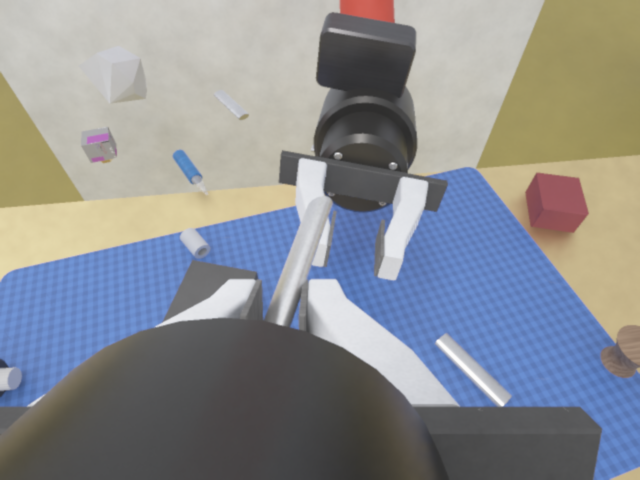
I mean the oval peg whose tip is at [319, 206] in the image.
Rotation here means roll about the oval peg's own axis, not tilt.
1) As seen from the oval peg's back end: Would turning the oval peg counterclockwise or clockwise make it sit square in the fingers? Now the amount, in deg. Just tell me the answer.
29° counterclockwise
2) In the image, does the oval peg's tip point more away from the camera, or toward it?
Away
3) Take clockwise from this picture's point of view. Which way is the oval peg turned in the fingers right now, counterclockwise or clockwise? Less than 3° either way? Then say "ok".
Clockwise
